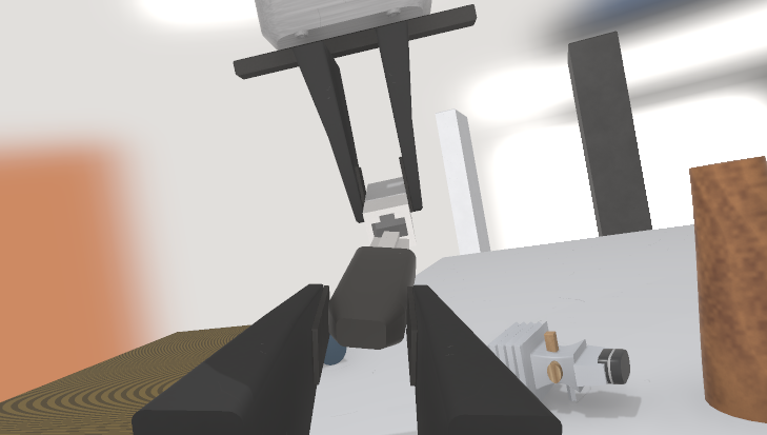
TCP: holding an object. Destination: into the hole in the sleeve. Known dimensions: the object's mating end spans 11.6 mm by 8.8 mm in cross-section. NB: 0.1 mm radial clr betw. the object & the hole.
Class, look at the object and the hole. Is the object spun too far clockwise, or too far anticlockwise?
clockwise
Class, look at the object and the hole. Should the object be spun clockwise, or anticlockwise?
anticlockwise
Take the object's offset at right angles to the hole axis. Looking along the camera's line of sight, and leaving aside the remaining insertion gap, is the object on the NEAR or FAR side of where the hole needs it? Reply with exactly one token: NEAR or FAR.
FAR
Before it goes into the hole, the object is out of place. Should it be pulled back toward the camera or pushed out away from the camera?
Pulled back
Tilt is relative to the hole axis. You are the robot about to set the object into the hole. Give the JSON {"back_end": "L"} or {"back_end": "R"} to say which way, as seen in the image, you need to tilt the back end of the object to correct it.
{"back_end": "R"}
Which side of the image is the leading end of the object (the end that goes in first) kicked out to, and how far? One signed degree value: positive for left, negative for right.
-8°
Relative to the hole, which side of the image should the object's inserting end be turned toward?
Left
